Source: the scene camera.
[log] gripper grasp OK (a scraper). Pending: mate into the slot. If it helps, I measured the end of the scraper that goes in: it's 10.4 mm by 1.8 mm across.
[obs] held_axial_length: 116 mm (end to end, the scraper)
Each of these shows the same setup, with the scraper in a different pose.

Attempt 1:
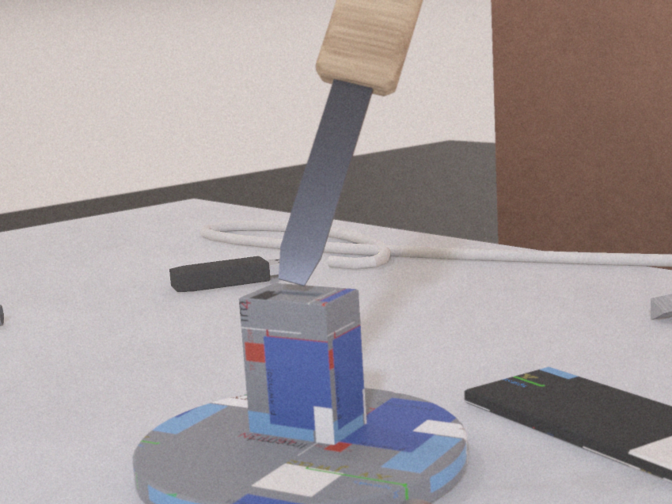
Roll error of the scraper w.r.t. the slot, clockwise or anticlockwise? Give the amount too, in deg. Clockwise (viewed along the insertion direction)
anticlockwise, 23°
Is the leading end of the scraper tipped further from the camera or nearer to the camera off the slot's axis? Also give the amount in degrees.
nearer, 28°
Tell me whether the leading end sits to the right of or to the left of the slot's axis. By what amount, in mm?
left, 1.6 mm
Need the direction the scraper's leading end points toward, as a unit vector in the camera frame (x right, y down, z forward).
[-0.28, 0.93, -0.25]
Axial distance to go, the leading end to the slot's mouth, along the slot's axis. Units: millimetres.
3.2 mm

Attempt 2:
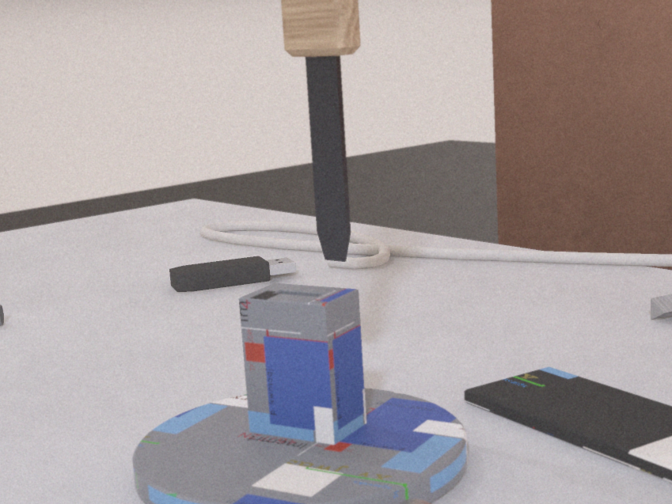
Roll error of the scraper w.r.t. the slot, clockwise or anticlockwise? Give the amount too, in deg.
clockwise, 9°
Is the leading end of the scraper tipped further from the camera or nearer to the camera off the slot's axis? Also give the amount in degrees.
0°
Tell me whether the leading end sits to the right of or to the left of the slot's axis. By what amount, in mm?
right, 10.0 mm
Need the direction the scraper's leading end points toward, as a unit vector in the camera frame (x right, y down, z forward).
[0.06, 0.97, 0.23]
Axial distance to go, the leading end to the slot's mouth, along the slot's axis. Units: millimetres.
1.2 mm

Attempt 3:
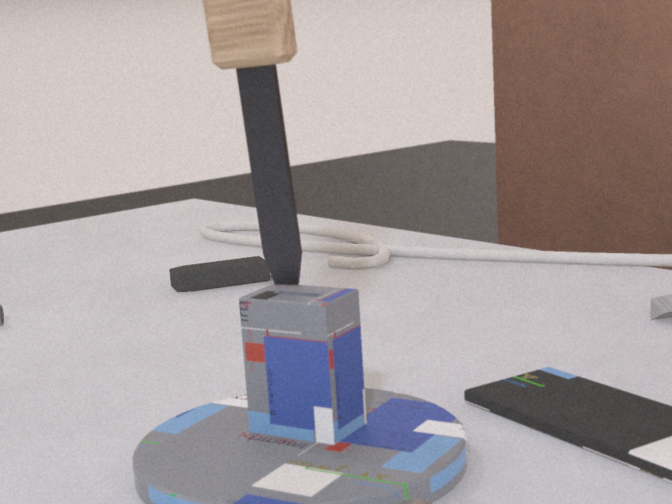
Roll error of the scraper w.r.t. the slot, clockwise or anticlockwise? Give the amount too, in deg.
anticlockwise, 2°
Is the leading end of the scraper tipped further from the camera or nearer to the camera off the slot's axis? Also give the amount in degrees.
further, 1°
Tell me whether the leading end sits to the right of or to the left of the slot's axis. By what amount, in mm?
left, 2.7 mm
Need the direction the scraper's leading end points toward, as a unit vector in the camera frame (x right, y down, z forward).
[0.13, 0.96, 0.24]
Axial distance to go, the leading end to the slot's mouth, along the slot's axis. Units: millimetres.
0.9 mm

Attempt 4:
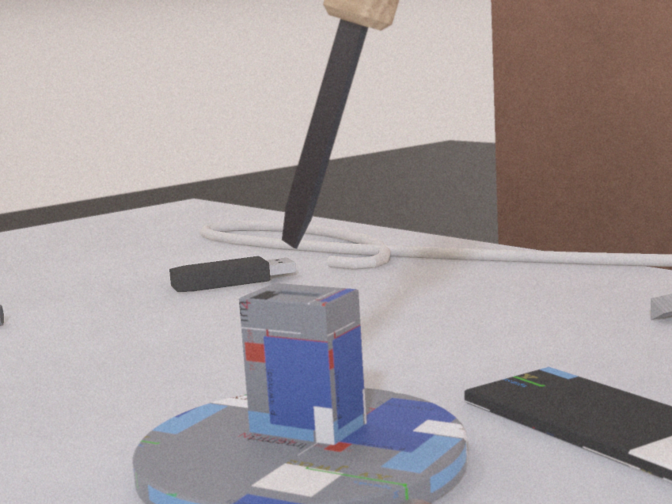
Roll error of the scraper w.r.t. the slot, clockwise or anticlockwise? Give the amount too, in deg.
clockwise, 30°
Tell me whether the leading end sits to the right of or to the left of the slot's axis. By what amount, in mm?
left, 1.5 mm
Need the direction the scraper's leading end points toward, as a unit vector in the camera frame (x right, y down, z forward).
[-0.28, 0.93, 0.22]
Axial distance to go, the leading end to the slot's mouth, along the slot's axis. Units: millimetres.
12.7 mm

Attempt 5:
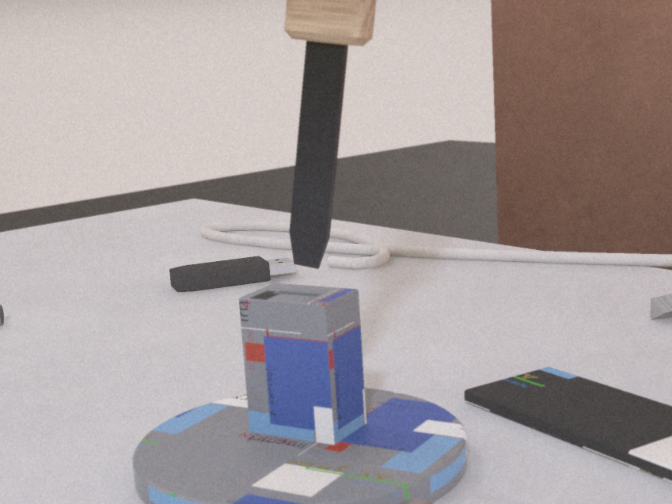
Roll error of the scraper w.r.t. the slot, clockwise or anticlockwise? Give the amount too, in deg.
anticlockwise, 3°
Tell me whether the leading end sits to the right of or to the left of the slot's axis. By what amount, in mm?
right, 2.4 mm
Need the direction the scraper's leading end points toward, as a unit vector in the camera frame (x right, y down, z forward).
[-0.09, 0.97, 0.22]
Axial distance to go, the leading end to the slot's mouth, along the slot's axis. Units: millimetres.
5.8 mm

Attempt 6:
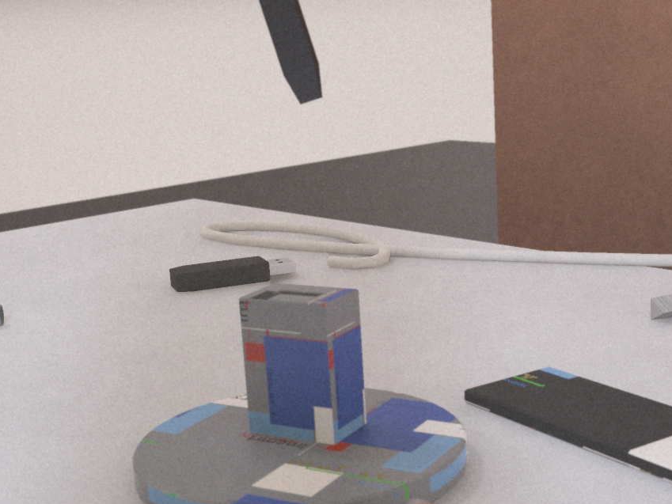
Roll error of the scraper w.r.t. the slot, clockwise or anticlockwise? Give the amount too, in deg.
clockwise, 6°
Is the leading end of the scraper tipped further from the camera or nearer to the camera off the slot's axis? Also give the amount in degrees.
nearer, 4°
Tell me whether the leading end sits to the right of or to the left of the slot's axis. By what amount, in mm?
right, 6.4 mm
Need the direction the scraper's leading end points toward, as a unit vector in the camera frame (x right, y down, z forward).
[0.31, 0.94, 0.16]
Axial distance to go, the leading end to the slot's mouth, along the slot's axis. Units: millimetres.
45.6 mm

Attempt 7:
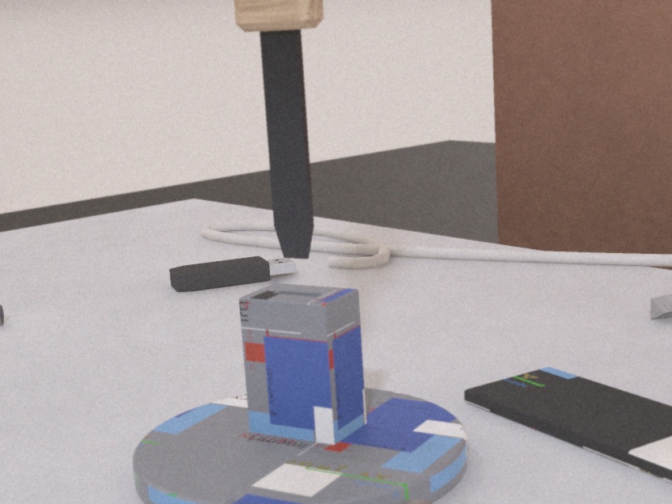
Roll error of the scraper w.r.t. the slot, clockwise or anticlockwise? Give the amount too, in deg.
0°
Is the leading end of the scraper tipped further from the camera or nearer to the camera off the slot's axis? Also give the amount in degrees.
0°
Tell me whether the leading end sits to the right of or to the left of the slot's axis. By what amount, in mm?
0.0 mm
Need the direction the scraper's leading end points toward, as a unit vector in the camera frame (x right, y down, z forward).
[0.06, 0.97, 0.23]
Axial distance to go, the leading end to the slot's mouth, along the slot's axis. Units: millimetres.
8.8 mm

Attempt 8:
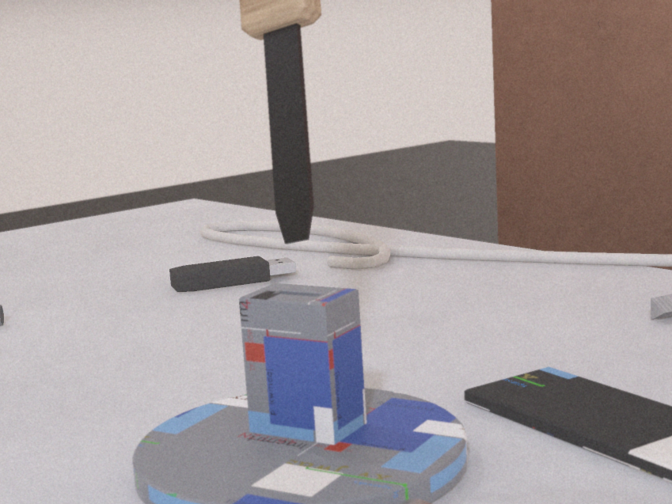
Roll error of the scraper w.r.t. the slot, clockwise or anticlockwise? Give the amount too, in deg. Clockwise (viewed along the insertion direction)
clockwise, 2°
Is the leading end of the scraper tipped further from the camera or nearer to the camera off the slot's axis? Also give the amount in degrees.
nearer, 22°
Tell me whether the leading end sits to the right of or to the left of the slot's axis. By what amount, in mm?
right, 0.4 mm
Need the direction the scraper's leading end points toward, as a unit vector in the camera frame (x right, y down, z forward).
[0.07, 0.99, -0.15]
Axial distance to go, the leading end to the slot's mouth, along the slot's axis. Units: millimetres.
12.5 mm
